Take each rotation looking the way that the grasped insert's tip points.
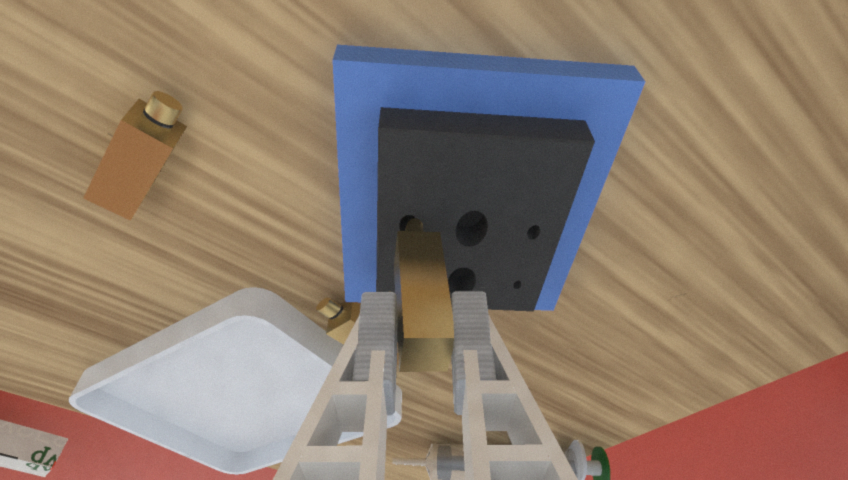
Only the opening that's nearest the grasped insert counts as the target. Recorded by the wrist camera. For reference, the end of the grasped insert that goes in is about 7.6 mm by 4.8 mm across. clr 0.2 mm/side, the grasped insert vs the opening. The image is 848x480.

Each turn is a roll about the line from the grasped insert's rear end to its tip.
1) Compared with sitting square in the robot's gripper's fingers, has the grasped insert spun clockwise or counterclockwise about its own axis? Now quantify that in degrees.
7 deg clockwise
